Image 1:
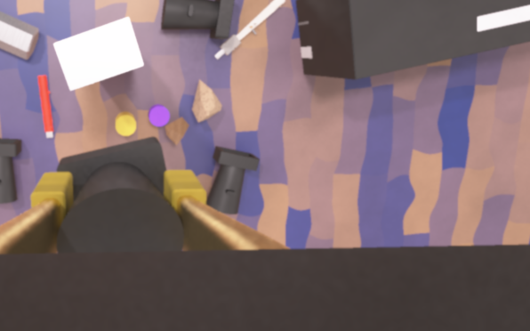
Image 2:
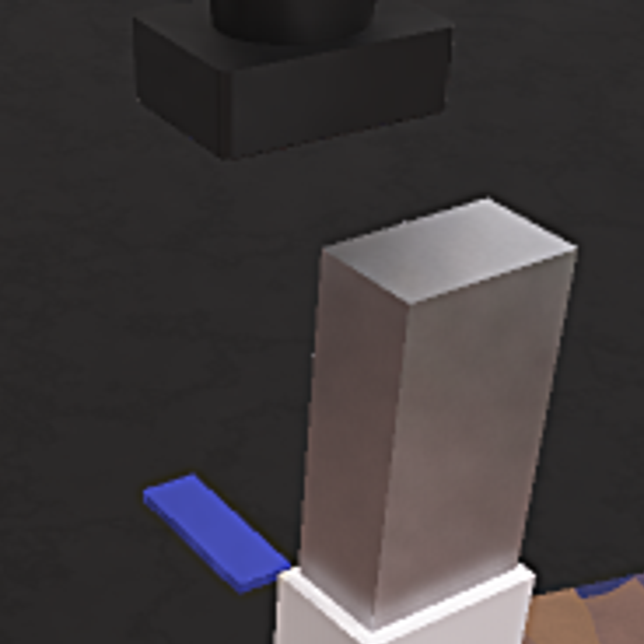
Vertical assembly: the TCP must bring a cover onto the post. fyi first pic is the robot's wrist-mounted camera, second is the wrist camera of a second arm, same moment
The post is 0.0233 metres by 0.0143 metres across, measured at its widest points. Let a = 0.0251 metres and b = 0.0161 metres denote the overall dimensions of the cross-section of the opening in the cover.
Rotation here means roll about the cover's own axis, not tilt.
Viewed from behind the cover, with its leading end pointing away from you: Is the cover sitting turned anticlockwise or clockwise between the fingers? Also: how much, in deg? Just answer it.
anticlockwise, 12 degrees

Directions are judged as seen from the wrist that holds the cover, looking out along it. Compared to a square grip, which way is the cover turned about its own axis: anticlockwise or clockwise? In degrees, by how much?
anticlockwise, 12 degrees

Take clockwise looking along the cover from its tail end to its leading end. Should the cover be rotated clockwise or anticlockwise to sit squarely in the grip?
clockwise

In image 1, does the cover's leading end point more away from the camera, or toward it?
away
